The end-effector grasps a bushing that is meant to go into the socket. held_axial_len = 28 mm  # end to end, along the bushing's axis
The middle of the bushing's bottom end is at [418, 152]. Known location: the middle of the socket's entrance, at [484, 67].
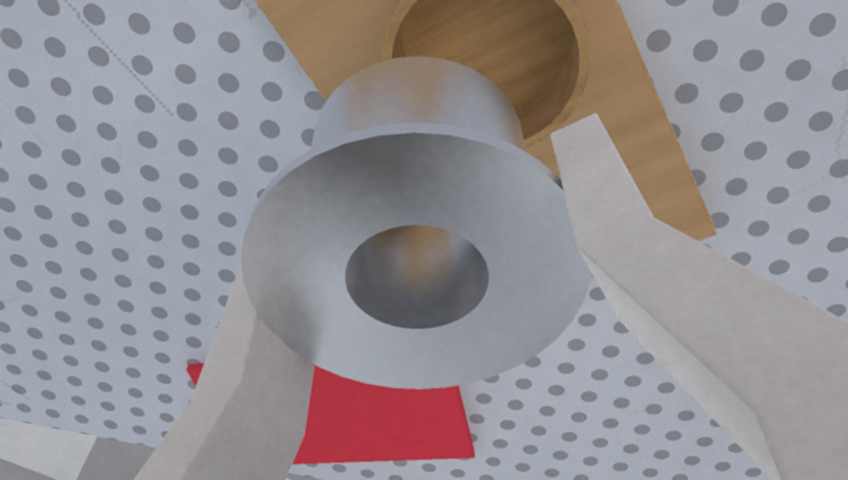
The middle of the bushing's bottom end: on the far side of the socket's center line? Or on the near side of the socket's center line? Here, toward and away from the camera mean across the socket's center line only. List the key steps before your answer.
Leading end at [418, 152], socket at [484, 67]
Gap along the axis ≈ 22.6 mm
Pushed straight in, it lands at [431, 86]
Its miss has a component of 26.3 px to the far side
Scale that way ≈ 5.28 px/mm
Offset = 26.3 / 5.28 = 5.0 mm
Answer: far side
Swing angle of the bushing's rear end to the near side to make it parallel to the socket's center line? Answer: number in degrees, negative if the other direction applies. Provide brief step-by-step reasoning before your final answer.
If it were straight, the bushing would be seen about 32° from end-on
It's seen about 34° from end-on
Its rear end leans 34 - 32 = 2° to the far side, so its leading end points to the near side
Answer: 2
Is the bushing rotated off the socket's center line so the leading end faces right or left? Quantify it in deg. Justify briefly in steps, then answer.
Leading end at [418, 152]
20 mm back along its center line: [417, 237]
If it were straight, that would be at [402, 230]
The difference has a component of 15.9 px right
At about 7.55 px/mm, that's 15.9 / 7.55 = 2.1 mm
Its rear end leans asin(2.1 / 20) = 6° that way, so its leading end points left
Answer: left, 6 degrees
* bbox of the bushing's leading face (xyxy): [313, 57, 523, 231]
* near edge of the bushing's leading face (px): [429, 57]
